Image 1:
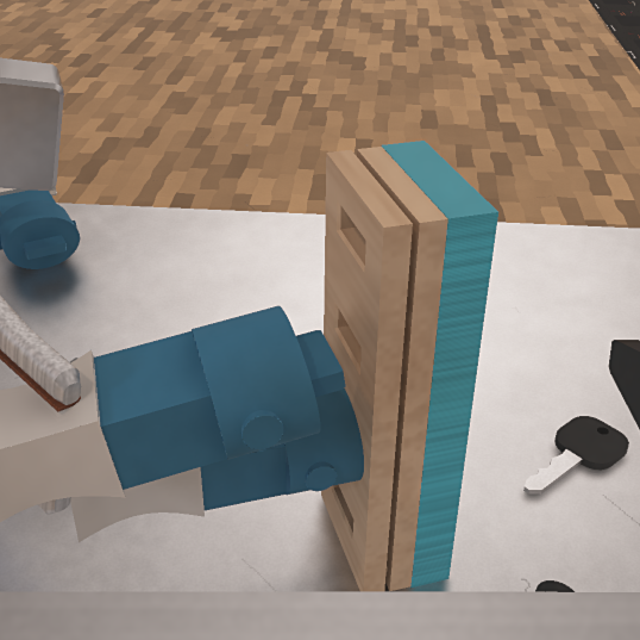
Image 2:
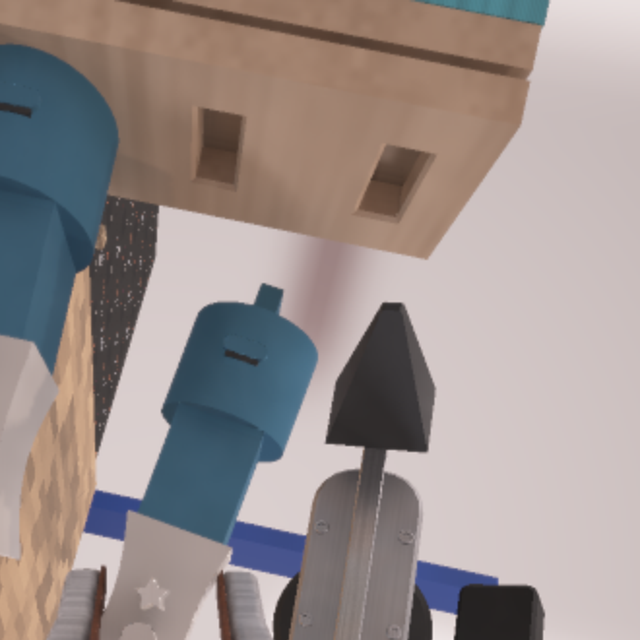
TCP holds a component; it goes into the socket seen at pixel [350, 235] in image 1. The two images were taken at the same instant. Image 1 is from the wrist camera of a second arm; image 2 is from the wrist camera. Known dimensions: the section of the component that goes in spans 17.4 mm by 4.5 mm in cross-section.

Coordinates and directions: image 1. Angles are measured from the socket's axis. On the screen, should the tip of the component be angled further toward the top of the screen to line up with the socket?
No

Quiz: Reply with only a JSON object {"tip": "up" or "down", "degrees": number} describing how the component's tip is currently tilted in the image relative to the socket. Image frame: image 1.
{"tip": "up", "degrees": 7}

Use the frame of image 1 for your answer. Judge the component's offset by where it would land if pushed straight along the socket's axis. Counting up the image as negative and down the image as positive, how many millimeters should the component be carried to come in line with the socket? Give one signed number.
-26.5 mm

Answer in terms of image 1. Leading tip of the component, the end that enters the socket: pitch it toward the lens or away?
Away

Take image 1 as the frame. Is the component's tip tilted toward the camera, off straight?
Yes.

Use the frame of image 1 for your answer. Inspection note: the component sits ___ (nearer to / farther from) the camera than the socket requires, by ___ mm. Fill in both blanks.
Nearer to, 14.2 mm
